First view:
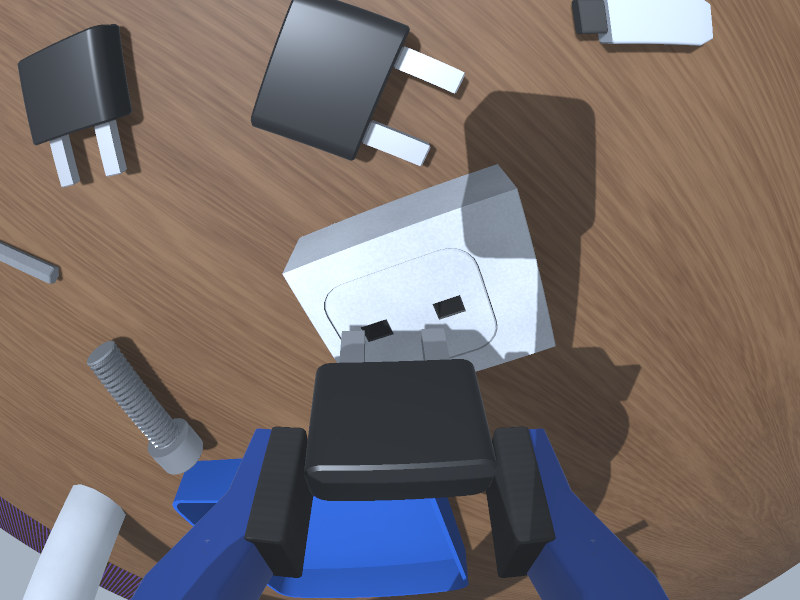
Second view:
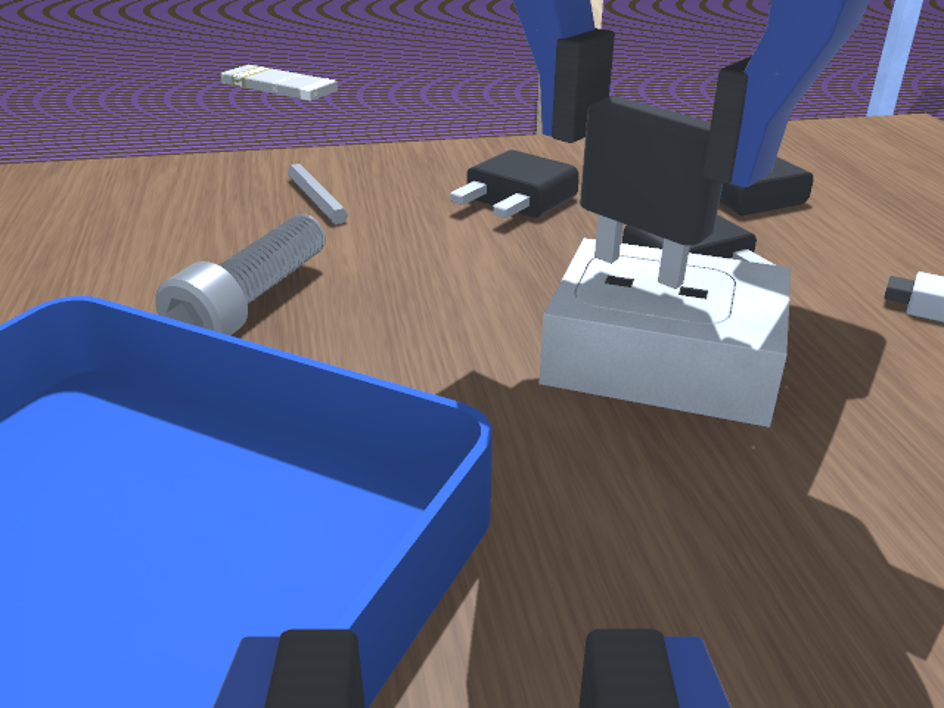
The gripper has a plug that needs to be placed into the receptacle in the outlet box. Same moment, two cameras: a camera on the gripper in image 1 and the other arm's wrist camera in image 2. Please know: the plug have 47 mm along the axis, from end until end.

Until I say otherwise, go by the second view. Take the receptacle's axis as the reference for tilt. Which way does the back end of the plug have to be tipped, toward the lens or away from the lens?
Away from the lens
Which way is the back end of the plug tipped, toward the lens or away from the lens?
Toward the lens
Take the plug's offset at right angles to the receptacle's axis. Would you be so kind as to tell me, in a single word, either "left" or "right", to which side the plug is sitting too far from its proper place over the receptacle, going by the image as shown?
left
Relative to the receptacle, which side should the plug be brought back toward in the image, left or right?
Right
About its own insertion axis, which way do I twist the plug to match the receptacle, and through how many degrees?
Counterclockwise, through 21.7 degrees.
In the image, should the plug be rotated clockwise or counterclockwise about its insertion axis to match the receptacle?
counterclockwise
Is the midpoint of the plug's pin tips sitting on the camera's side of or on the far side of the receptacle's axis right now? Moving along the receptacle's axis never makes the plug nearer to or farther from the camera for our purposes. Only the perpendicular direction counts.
far side
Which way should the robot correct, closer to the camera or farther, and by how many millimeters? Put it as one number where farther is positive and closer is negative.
-0.7 mm
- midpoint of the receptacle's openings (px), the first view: (412, 319)
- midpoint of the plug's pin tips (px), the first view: (393, 334)
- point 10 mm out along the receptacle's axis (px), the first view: (413, 341)
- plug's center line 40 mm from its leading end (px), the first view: (399, 455)
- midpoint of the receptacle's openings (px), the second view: (656, 286)
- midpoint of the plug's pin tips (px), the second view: (637, 271)
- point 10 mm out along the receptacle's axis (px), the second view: (660, 256)
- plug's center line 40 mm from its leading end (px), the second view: (654, 144)
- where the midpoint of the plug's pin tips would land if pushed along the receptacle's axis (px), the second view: (636, 283)
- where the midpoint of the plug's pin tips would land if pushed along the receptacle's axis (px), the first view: (393, 325)
